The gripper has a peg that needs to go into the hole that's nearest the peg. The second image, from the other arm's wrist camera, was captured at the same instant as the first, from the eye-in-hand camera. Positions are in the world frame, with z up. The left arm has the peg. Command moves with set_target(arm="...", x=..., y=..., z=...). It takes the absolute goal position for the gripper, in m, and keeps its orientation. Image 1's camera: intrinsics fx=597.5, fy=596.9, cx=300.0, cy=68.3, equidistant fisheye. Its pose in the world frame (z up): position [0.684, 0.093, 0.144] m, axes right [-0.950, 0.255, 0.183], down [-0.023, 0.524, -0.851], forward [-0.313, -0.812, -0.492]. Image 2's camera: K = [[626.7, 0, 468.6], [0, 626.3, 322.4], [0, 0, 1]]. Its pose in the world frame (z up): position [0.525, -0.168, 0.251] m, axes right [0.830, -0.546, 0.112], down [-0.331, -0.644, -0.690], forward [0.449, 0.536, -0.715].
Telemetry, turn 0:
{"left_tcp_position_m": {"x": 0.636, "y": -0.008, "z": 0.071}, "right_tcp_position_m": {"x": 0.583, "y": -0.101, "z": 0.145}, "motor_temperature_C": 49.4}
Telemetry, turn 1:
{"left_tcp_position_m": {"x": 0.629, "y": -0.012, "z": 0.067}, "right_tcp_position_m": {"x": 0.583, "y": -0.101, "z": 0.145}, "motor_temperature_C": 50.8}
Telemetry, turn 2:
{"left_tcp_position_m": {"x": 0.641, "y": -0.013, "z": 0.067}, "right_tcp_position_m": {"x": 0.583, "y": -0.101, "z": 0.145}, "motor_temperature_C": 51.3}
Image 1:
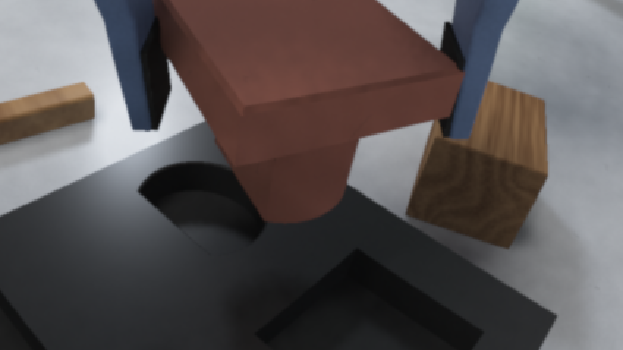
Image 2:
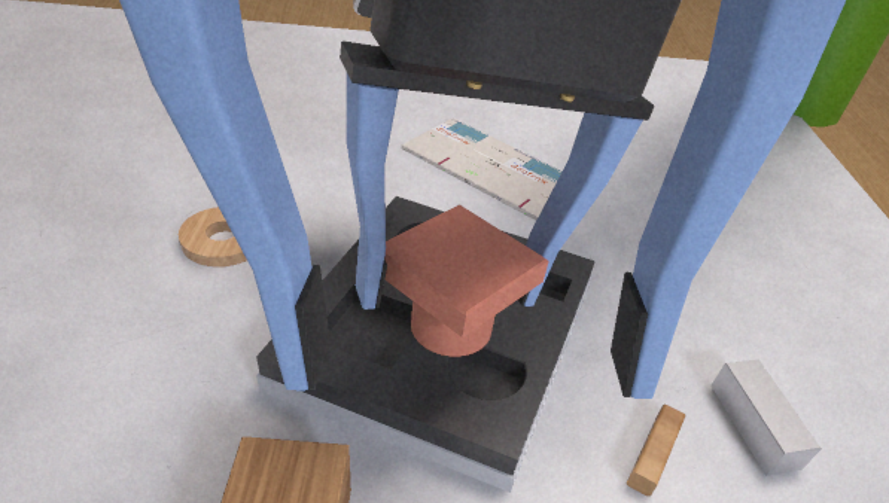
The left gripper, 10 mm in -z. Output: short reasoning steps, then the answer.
Now at {"x": 0.641, "y": -0.013, "z": 0.067}
Move by {"x": 0.000, "y": 0.000, "z": -0.010}
x: 0.641 + 0.000 = 0.641
y: -0.013 + 0.000 = -0.013
z: 0.067 - 0.010 = 0.057
=> set_target(arm="left", x=0.641, y=-0.013, z=0.057)
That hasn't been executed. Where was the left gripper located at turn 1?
{"x": 0.629, "y": -0.012, "z": 0.067}
